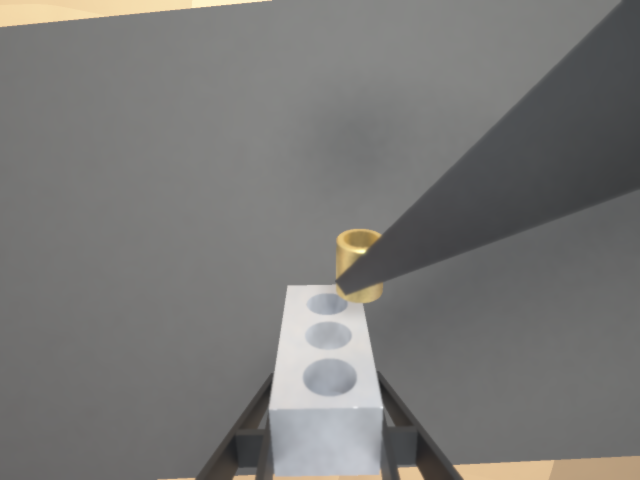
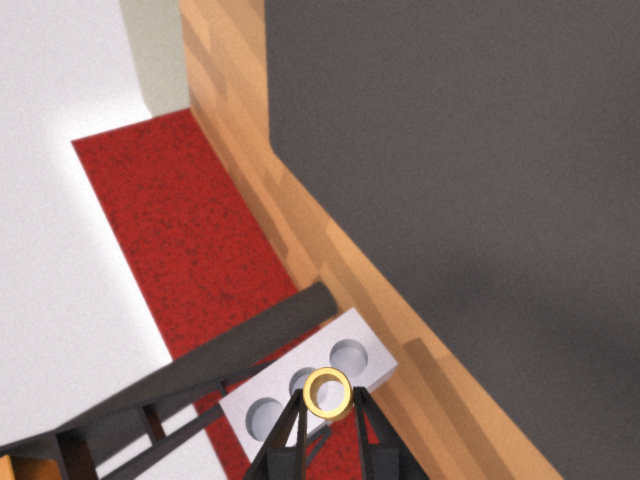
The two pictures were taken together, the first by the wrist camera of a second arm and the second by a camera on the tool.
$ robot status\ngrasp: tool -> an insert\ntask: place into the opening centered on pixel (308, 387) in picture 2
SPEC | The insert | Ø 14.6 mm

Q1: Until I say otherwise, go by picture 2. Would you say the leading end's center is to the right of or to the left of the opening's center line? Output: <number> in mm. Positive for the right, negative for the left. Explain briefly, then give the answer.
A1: Leading end at (332, 397), opening at (308, 387)
Gap along the axis ≈ 13.9 mm
Pushed straight in, it lands at (333, 403)
Its miss has a component of 24.7 px to the right
Scale that way ≈ 2.69 px/mm
Offset = 24.7 / 2.69 = 9.2 mm
So: 9.2
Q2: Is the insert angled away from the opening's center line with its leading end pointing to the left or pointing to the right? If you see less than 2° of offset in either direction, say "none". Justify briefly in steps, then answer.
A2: Leading end at (332, 397)
10 mm back along its center line: (329, 394)
If it were straight, that would be at (331, 392)
The difference has a component of 2.3 px to the left
At about 3.18 px/mm, that's 2.3 / 3.18 = 0.7 mm
Its back end leans asin(0.7 / 10) = 4° that way, so its leading end points to the right
So: Right
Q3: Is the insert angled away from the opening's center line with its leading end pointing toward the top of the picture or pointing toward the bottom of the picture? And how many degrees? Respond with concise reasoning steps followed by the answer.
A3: Leading end at (332, 397)
10 mm back along its center line: (329, 394)
If it were straight, that would be at (331, 392)
The difference has a component of 2.2 px toward the bottom of the picture
At about 3.37 px/mm, that's 2.2 / 3.37 = 0.7 mm
Its back end leans asin(0.7 / 10) = 4° that way, so its leading end points toward the top of the picture
So: 4° up
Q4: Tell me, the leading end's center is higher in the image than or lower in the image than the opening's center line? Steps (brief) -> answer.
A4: Leading end at (332, 397), opening at (308, 387)
Gap along the axis ≈ 13.9 mm
Pushed straight in, it lands at (333, 403)
Its miss has a component of 16.2 px toward the bottom of the picture
Scale that way ≈ 2.87 px/mm
Offset = 16.2 / 2.87 = 5.6 mm
So: Lower
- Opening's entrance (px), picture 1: (328, 334)
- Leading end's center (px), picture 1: (359, 289)
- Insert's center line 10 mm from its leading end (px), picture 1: (360, 261)
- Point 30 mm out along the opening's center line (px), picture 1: (326, 248)
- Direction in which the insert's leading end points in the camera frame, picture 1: [0.01, 0.89, 0.46]
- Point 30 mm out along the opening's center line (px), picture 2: (301, 369)
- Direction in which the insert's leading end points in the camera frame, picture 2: [0.12, 0.45, 0.89]
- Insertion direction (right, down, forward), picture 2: [0.05, 0.51, 0.86]
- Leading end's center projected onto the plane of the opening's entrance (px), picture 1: (358, 326)
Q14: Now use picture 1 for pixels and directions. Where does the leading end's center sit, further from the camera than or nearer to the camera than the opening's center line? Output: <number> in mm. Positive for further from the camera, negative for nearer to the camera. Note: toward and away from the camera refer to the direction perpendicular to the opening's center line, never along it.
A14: 4.8
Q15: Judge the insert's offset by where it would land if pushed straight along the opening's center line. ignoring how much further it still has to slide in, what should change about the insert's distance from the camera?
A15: make it closer
